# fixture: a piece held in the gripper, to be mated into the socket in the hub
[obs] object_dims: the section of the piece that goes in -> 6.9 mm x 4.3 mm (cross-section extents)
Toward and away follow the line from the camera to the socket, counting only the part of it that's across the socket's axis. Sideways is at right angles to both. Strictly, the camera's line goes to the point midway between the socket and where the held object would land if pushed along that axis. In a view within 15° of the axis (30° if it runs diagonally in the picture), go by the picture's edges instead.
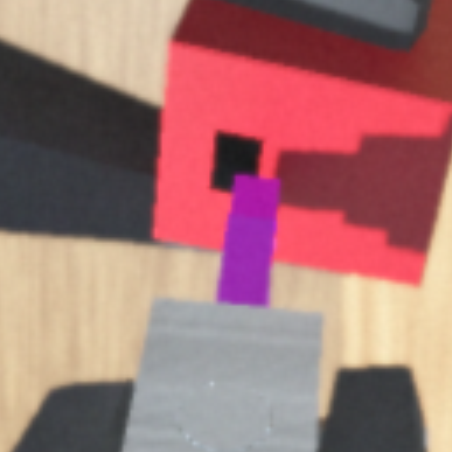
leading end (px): (256, 202)
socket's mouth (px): (236, 164)
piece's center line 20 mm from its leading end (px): (239, 340)
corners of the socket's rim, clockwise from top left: (215, 129), (264, 139), (256, 199), (208, 189)
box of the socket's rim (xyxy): [208, 129, 264, 199]
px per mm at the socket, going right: 10.2
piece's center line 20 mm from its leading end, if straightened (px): (223, 323)
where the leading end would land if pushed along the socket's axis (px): (261, 182)
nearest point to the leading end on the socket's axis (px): (230, 184)
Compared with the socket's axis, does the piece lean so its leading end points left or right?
left
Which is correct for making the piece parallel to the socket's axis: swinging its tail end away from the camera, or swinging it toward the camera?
toward
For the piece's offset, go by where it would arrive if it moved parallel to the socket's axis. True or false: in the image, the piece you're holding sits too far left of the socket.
False
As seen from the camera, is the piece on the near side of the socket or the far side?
far
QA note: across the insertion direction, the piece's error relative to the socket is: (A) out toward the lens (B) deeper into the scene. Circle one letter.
B
